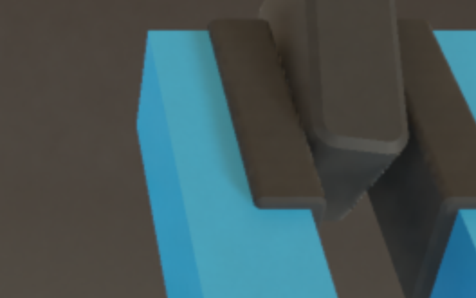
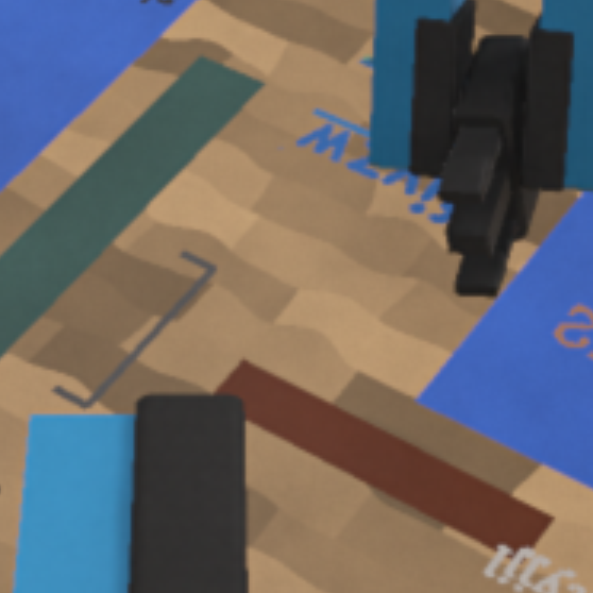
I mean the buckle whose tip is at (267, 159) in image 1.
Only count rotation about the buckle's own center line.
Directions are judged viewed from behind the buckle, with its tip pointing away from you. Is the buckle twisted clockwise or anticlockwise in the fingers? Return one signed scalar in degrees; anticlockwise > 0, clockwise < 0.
-6.8

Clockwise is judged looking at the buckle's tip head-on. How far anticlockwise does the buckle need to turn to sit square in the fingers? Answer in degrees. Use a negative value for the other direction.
-6.8

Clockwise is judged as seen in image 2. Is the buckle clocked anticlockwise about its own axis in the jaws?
Yes

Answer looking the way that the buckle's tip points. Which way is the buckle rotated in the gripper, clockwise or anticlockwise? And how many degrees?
Clockwise, 6.8°
